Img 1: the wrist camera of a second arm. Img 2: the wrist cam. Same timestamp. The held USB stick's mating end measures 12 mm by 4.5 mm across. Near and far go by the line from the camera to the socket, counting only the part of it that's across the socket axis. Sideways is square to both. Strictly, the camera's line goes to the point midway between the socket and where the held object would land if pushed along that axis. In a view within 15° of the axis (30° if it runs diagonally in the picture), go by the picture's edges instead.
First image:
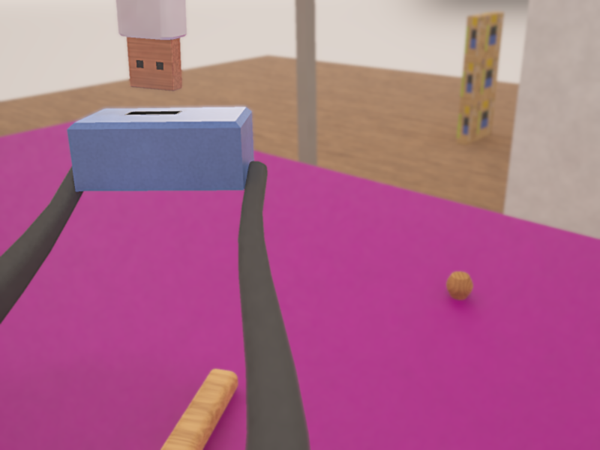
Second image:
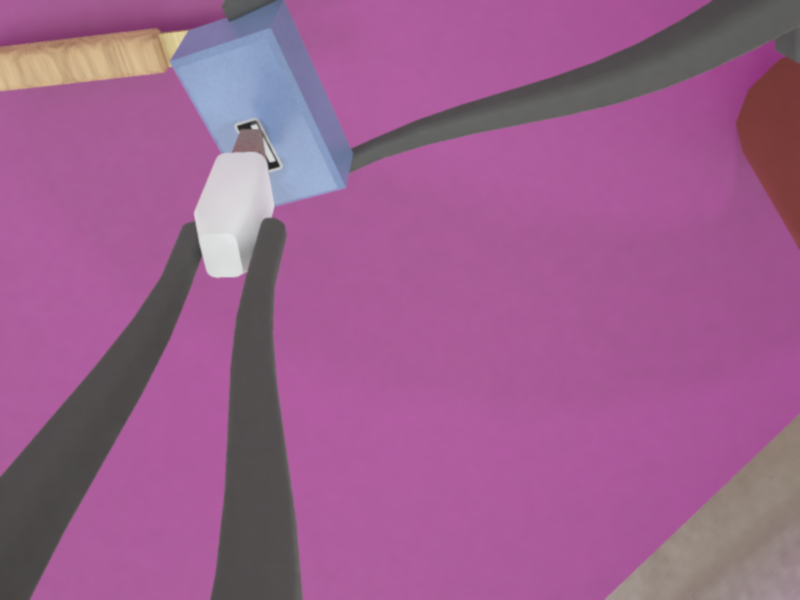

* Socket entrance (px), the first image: [153, 113]
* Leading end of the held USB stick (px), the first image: [156, 87]
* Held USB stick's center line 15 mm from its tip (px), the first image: [152, 22]
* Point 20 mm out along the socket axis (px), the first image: [145, 28]
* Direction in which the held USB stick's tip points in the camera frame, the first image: [-0.03, 0.92, 0.40]
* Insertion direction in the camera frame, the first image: [0.02, 0.94, 0.33]
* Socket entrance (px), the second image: [258, 146]
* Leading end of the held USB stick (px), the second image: [255, 154]
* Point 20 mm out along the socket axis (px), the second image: [239, 199]
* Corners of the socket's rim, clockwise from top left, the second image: [235, 125], [256, 119], [281, 166], [261, 172]
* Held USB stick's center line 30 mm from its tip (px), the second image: [228, 233]
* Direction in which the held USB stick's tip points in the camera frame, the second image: [0.03, -0.62, 0.79]
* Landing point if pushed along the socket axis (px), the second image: [261, 139]
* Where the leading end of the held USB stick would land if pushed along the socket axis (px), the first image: [158, 113]
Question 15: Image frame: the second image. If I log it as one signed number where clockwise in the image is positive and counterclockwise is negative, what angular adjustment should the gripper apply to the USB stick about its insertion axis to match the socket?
-16°
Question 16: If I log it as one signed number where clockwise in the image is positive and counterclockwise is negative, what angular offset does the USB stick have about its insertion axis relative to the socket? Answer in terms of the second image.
16°
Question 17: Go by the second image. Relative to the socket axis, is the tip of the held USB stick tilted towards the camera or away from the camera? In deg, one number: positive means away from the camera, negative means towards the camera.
5
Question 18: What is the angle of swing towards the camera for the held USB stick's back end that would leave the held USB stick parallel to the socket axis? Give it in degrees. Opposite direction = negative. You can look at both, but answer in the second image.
-5
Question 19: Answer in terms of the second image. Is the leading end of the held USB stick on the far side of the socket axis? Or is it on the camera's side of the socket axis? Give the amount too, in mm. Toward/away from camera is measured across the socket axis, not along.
Camera's side, 2 mm
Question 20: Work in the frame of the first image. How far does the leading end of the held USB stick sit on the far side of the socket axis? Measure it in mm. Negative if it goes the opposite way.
-2
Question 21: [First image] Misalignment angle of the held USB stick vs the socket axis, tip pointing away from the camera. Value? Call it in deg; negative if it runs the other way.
4
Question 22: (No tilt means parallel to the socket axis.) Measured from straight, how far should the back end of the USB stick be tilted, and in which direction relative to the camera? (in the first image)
4°, away from the camera
